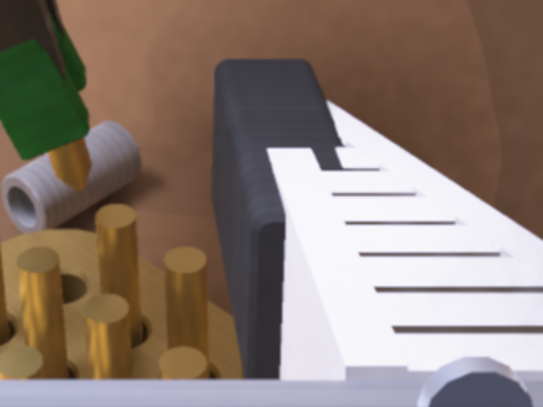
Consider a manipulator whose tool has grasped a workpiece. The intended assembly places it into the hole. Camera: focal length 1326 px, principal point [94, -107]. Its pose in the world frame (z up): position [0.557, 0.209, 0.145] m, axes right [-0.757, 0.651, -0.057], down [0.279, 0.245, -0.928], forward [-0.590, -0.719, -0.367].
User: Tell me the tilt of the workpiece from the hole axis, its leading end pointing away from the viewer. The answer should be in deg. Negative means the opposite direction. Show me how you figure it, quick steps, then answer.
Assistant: Leading end at [79, 187]
10 mm back along its center line: [61, 130]
If it were straight, that would be at [75, 127]
The difference has a component of 0.4 px toward the viewer
At about 3.75 px/mm, that's 0.4 / 3.75 = 0.1 mm
Its top leans asin(0.1 / 10) = 1° that way, so its leading end points away from the viewer
Answer: 1

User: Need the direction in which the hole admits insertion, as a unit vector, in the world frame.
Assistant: [0.00, 0.00, -1.00]

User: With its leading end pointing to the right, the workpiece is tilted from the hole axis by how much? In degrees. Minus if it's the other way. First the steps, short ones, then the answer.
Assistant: Leading end at [79, 187]
10 mm back along its center line: [61, 130]
If it were straight, that would be at [75, 127]
The difference has a component of 14.1 px to the left
At about 7.08 px/mm, that's 14.1 / 7.08 = 2.0 mm
Its top leans asin(2.0 / 10) = 12° that way, so its leading end points to the right
Answer: 12

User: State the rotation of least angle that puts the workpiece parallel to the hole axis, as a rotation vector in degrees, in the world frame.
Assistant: [-6, -10, 0]

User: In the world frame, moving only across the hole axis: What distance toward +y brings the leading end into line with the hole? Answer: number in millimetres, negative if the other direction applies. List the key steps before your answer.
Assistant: Move to the right ≈ -3.6 mm, along [-0.80, 0.60, 0.00]
Move away from the viewer ≈ 4.1 mm, along [-0.60, -0.80, 0.00]
y: -3.6 × 0.6 + 4.1 × -0.8 = -5.4 mm
Answer: -5.4

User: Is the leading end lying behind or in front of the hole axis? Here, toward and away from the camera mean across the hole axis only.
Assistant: In front

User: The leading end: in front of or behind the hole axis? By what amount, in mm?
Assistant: In front, 4.1 mm

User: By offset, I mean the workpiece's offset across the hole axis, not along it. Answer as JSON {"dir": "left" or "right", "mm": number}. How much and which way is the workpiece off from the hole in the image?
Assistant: {"dir": "right", "mm": 3.6}

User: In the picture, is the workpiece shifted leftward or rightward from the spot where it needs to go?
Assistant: It's shifted rightward.

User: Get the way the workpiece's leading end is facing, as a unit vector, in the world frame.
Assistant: [-0.17, 0.11, -0.98]

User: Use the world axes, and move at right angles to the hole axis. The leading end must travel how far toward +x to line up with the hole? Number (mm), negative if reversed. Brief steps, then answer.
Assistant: Move to the right ≈ -3.6 mm, along [-0.80, 0.60, 0.00]
Move away from the viewer ≈ 4.1 mm, along [-0.60, -0.80, 0.00]
x: -3.6 × -0.8 + 4.1 × -0.6 = 0.4 mm
Answer: 0.4

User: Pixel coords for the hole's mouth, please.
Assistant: [62, 286]

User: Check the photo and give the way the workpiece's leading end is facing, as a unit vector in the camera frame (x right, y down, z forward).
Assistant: [0.25, 0.89, 0.38]

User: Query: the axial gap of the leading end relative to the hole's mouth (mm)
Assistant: 20.2 mm

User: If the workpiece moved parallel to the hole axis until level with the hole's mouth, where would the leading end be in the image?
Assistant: [87, 301]
